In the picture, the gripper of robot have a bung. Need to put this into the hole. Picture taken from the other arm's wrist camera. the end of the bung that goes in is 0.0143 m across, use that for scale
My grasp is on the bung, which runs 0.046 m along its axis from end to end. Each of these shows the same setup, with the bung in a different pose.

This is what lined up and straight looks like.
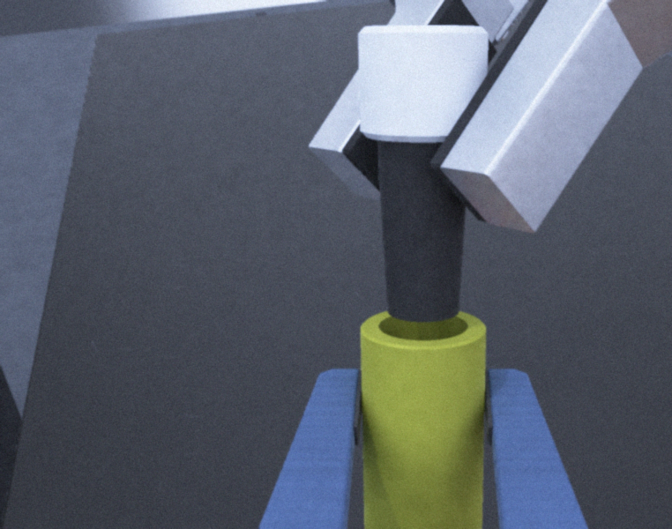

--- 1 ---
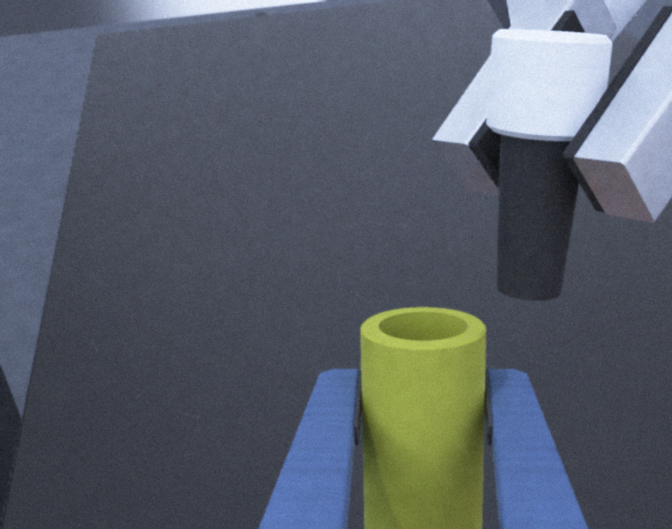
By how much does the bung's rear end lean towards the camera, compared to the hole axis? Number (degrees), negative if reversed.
3
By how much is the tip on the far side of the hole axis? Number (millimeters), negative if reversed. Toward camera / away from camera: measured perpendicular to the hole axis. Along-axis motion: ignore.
16.0
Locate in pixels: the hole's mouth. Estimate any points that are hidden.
(423, 325)
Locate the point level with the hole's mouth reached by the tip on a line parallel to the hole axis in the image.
(528, 299)
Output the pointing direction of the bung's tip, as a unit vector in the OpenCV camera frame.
[-0.05, 0.95, 0.31]

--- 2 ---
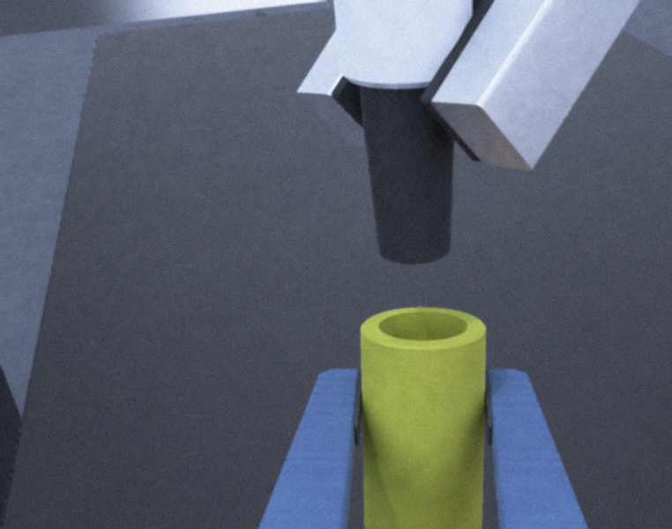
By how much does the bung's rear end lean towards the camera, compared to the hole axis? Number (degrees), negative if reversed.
12
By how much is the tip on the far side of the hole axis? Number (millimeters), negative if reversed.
1.5
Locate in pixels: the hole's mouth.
(423, 325)
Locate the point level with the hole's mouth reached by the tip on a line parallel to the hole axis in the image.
(414, 322)
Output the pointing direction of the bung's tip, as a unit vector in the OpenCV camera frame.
[0.04, 0.90, 0.44]

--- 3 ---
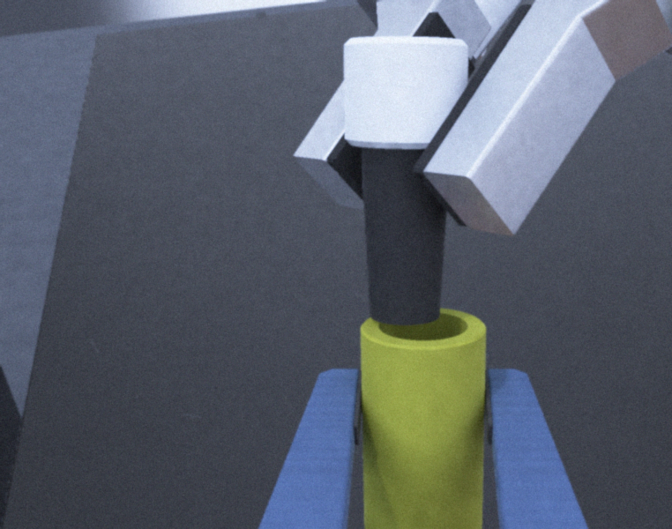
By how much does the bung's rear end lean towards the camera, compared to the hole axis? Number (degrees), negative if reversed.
-2
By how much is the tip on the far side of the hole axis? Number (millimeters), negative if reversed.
3.2
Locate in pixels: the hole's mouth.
(423, 325)
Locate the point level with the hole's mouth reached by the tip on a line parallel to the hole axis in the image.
(404, 319)
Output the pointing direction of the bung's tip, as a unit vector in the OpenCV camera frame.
[-0.01, 0.98, 0.21]

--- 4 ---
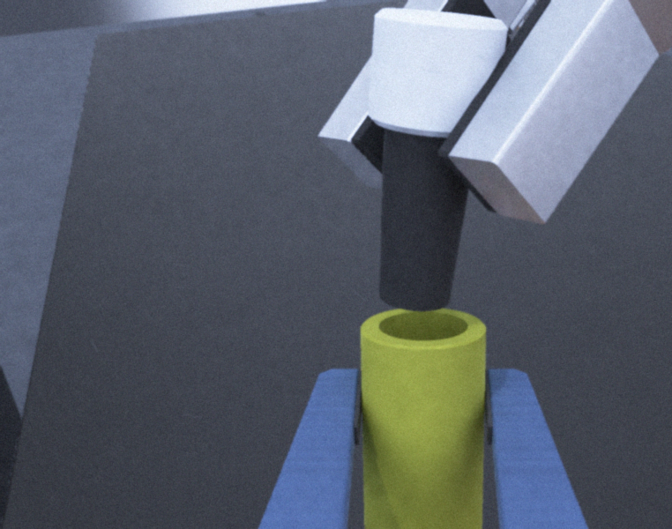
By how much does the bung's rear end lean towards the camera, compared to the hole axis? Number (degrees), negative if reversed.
5
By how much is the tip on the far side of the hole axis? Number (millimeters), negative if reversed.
1.1
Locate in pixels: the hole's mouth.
(423, 325)
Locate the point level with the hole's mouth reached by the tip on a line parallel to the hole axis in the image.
(414, 323)
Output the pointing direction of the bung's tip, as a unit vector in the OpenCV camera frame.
[-0.09, 0.94, 0.34]

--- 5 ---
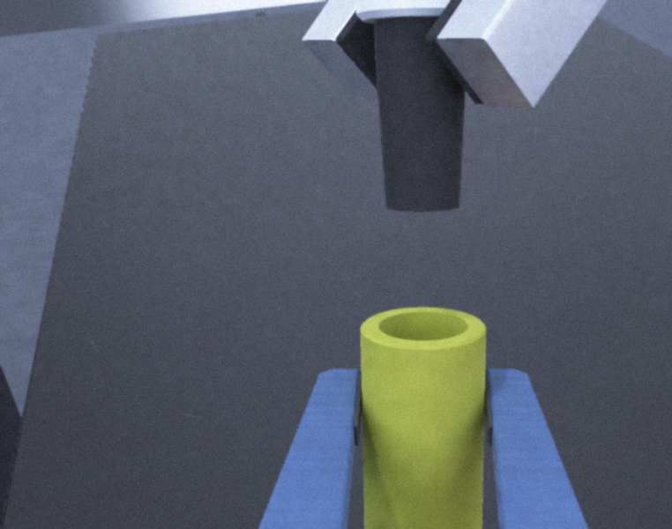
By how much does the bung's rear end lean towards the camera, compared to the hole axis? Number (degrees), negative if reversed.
-3
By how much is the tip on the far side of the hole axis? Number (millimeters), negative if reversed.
0.2
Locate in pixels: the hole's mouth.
(423, 325)
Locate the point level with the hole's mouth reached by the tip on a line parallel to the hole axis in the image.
(422, 325)
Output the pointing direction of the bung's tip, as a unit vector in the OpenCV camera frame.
[0.01, 0.98, 0.20]

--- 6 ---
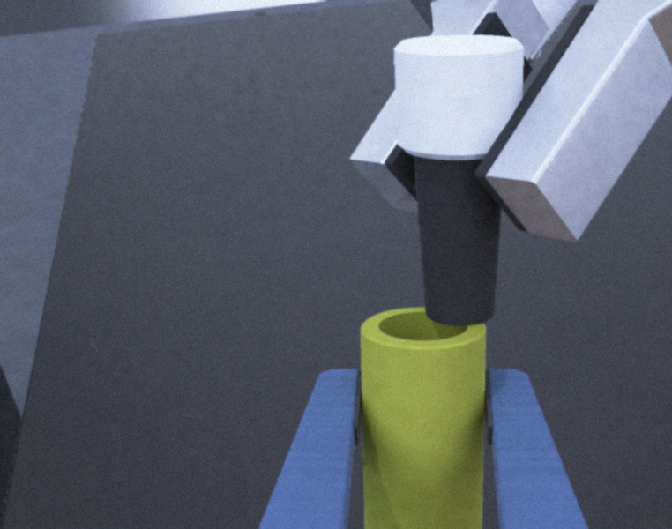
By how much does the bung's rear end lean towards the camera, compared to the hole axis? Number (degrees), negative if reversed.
6
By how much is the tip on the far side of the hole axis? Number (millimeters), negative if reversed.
5.3
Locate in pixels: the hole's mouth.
(423, 325)
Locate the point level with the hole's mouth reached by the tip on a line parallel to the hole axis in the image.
(459, 316)
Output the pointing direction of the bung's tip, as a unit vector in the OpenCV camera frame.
[0.02, 0.94, 0.35]

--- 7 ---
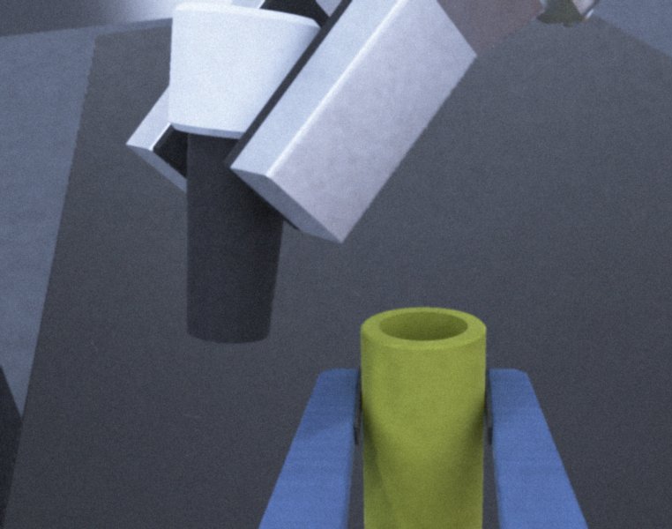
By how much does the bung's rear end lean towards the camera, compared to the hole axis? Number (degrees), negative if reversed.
-3
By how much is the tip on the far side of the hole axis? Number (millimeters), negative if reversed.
-12.4
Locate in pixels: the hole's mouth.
(423, 325)
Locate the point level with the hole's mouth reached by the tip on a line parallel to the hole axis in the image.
(230, 359)
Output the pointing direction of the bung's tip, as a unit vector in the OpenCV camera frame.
[-0.11, 0.98, 0.19]
